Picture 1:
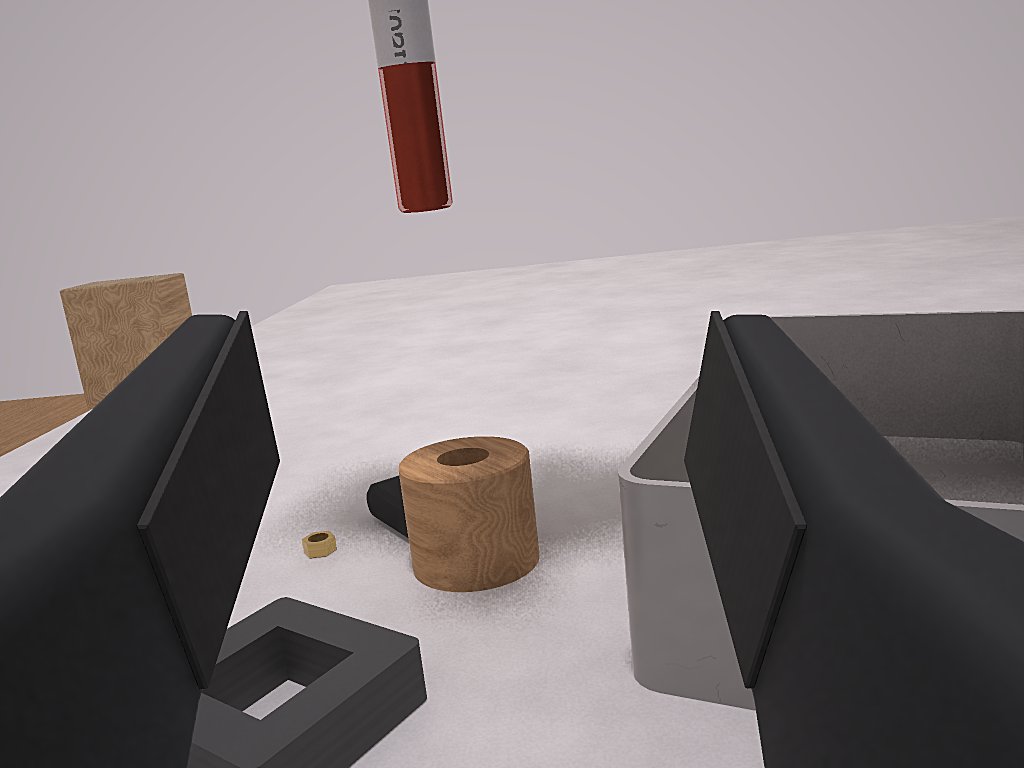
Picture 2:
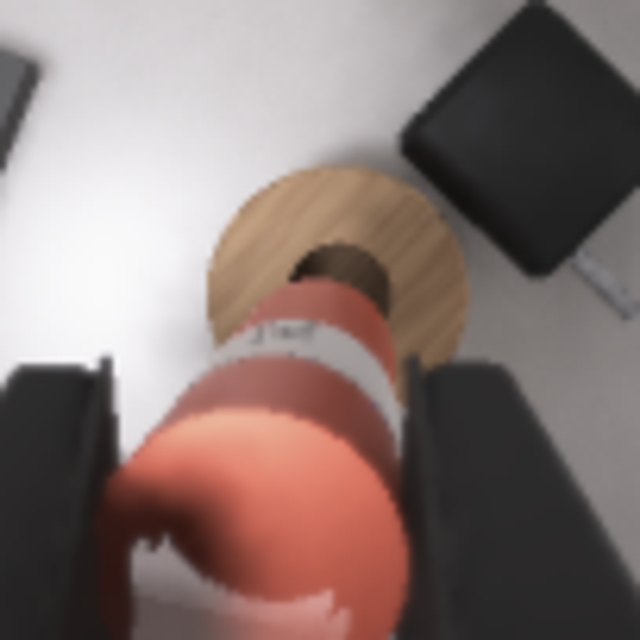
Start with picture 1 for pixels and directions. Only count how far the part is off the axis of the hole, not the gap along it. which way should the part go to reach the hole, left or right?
right
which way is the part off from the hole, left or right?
left
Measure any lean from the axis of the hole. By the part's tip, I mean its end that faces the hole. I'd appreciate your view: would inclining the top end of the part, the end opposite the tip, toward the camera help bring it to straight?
No
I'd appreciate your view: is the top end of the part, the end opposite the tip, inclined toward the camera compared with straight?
Yes
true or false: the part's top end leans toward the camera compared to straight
true
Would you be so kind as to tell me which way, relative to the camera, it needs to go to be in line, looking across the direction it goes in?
Away from the camera
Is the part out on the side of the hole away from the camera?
No
